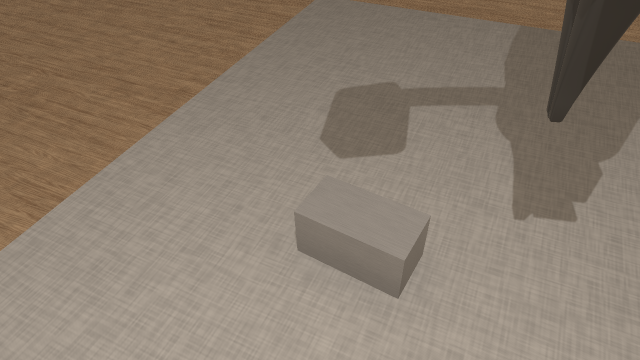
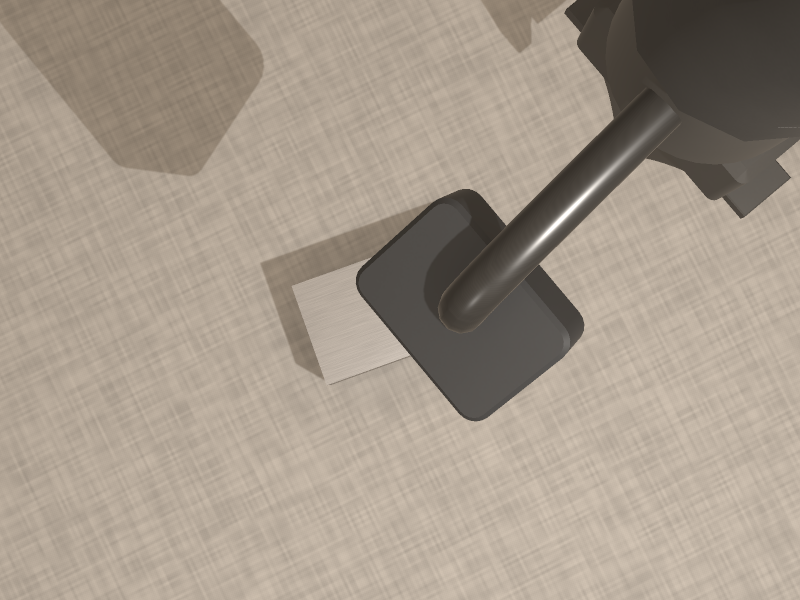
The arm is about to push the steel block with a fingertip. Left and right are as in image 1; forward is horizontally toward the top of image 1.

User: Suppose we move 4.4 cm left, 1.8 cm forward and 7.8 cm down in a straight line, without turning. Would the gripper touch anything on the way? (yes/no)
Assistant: no
